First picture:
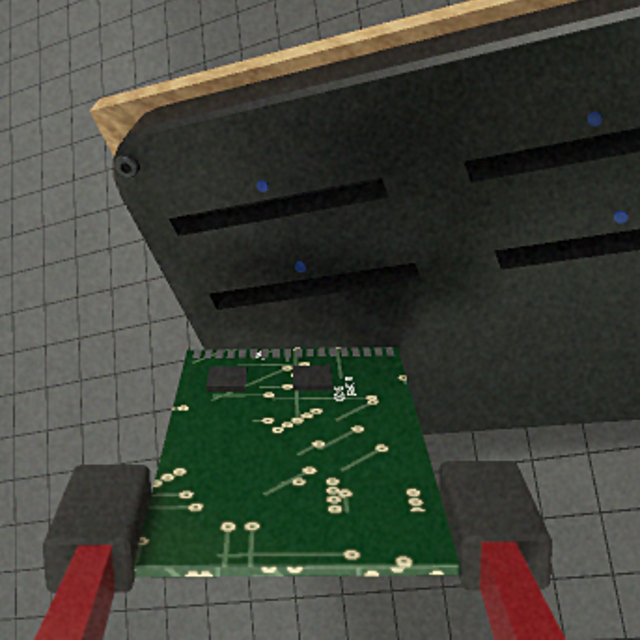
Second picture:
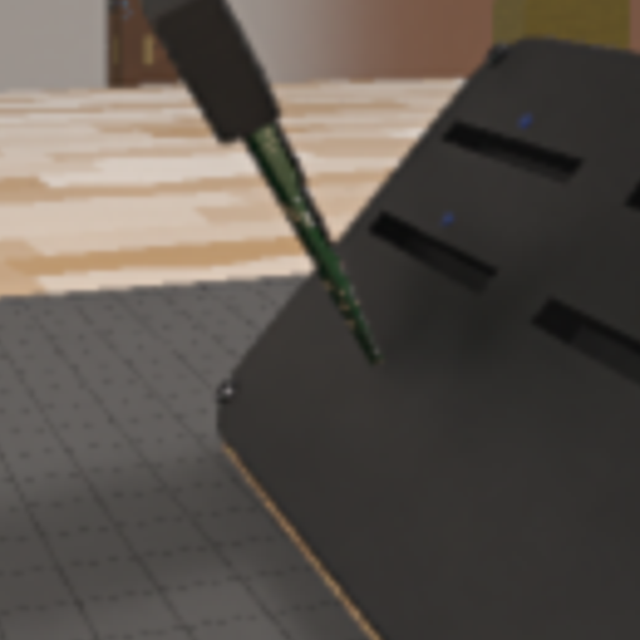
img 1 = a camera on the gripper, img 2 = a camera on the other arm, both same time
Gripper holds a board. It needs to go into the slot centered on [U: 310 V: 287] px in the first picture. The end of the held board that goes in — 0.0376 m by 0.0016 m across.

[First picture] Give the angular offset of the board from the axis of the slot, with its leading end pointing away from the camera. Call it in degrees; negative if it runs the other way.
25
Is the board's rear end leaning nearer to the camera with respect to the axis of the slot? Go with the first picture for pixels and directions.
yes
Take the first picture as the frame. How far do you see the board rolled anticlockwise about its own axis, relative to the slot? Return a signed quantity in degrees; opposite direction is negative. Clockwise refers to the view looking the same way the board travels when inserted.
-18
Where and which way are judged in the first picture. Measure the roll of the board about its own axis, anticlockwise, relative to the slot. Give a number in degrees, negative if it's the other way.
-18
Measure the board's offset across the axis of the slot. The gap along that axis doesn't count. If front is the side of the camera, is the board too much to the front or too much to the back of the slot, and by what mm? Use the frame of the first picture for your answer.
Too much to the back, 11.4 mm.
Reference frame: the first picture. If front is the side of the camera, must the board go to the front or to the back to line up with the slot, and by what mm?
To the front, 11.4 mm.
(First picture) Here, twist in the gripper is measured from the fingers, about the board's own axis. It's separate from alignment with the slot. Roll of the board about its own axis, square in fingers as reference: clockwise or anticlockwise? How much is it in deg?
0 deg
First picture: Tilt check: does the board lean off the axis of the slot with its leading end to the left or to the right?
left
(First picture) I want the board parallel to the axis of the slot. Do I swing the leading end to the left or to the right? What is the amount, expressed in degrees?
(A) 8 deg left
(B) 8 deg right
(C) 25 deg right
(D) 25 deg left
B
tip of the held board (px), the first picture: (292, 352)
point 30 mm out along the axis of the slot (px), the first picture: (264, 413)
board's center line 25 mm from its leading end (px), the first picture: (293, 416)
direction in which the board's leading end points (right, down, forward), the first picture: [0.02, -0.24, 0.97]
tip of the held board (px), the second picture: (338, 272)
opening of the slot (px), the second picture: (426, 248)
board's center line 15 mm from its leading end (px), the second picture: (296, 197)
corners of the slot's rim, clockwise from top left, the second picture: (382, 209), (499, 269), (479, 295), (365, 230)
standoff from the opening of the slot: 5.2 mm
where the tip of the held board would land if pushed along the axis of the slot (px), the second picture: (365, 294)
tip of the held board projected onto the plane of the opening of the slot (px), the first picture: (299, 332)
